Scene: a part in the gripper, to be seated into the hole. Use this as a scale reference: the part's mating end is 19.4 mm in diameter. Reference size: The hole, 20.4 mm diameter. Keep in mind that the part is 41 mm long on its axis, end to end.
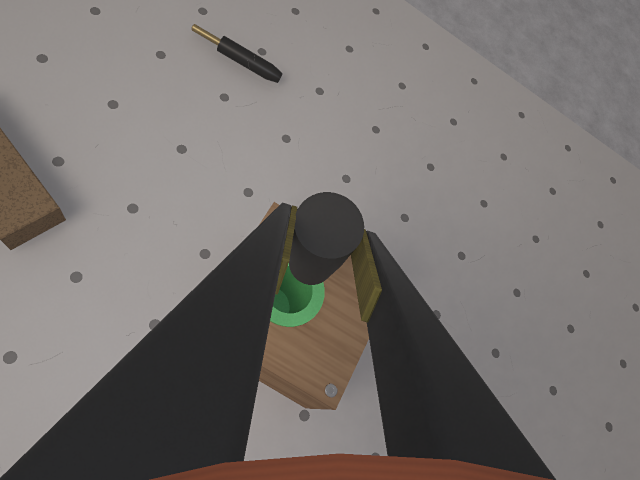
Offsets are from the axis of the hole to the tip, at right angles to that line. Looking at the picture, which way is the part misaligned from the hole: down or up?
Up
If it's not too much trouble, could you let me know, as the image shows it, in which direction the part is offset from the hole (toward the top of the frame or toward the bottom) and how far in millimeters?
Toward the top of the frame, 3.6 mm
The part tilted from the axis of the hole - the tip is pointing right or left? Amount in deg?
Right, 9°
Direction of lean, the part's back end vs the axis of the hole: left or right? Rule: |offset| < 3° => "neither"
Left
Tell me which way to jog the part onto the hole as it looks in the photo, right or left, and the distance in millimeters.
Left, 1.0 millimeters
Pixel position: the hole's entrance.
[289, 289]
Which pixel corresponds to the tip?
[311, 263]
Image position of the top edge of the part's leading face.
[311, 242]
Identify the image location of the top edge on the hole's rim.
[289, 265]
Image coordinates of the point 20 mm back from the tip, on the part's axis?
[319, 246]
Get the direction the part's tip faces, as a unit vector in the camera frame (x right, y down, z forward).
[-0.15, 0.32, 0.94]
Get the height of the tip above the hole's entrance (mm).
28.8 mm
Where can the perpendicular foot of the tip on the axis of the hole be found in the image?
[308, 272]
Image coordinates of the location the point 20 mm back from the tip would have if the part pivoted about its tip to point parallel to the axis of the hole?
[328, 247]
